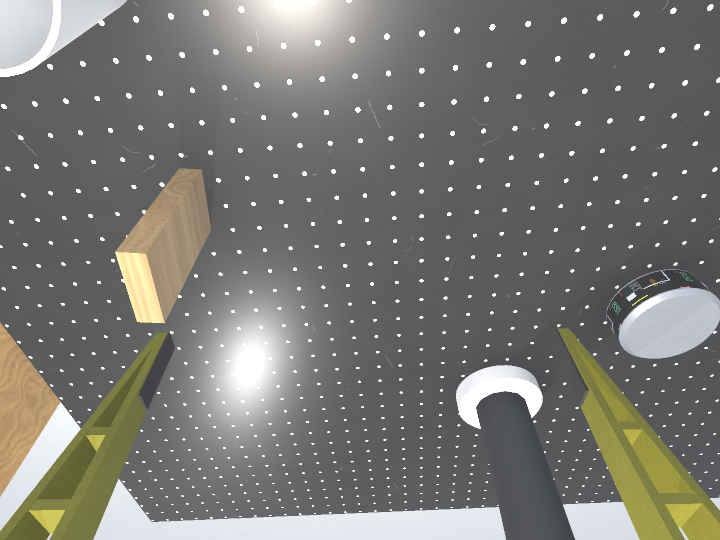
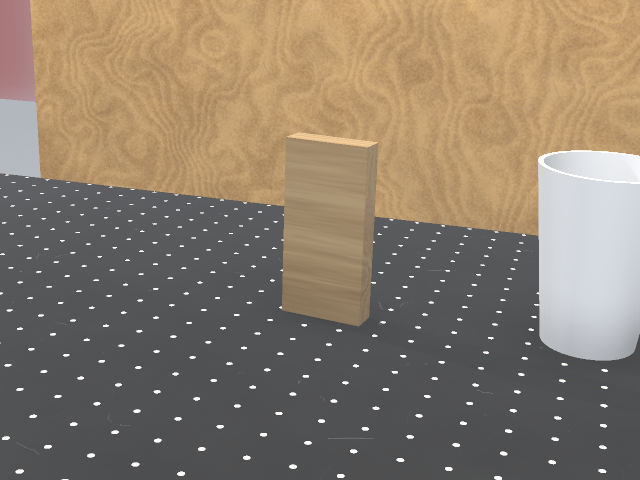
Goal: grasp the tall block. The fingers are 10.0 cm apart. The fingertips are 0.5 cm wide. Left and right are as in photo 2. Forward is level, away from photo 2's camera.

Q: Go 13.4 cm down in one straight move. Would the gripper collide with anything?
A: No
